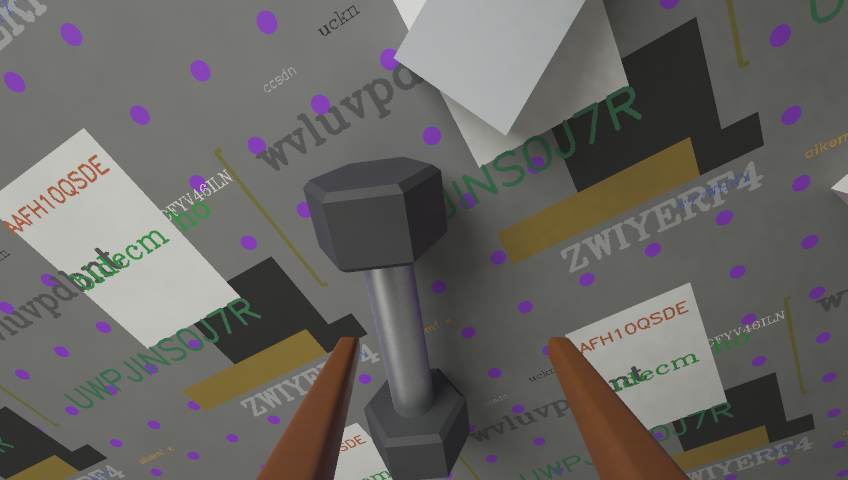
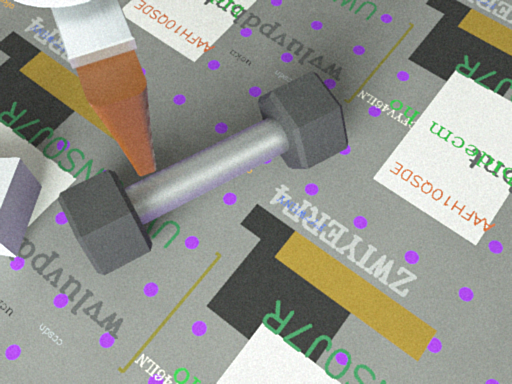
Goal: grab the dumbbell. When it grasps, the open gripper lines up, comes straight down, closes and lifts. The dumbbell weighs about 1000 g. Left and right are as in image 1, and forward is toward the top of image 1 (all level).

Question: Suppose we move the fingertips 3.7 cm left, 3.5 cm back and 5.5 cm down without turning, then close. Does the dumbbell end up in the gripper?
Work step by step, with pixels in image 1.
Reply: Open fingertips: (311, 326) and (437, 327)
Their height above the table: 2.2 cm
Way in: clear.
The fingers overlap it by 1.6 cm from their tips.
Width at the pads: 2.4 cm
Once gripped, the pads press on it about 5° from head-on.
Weight: about 1000 g
Center of mass: (400, 330), 0.1 cm horizontally from the middle of where it's gripped
The pads can hold that.
Answer: Yes

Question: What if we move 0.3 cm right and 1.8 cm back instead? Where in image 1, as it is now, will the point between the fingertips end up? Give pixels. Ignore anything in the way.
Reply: (461, 382)

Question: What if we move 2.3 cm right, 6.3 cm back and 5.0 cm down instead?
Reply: (485, 372)
